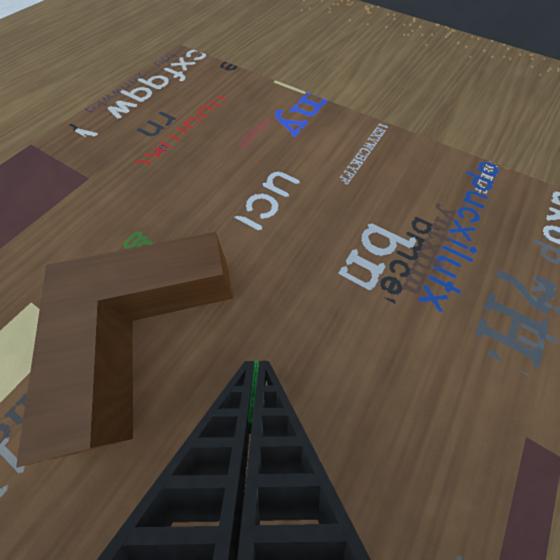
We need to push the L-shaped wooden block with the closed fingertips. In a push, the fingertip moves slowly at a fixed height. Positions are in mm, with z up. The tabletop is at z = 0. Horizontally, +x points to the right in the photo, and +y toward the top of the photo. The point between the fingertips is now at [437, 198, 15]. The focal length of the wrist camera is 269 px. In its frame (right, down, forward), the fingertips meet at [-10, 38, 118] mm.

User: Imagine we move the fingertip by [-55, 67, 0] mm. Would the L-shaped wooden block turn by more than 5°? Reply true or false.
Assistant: true

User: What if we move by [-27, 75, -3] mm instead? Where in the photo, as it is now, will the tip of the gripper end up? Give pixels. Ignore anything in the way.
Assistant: [214, 229]

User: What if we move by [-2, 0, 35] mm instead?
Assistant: [242, 350]
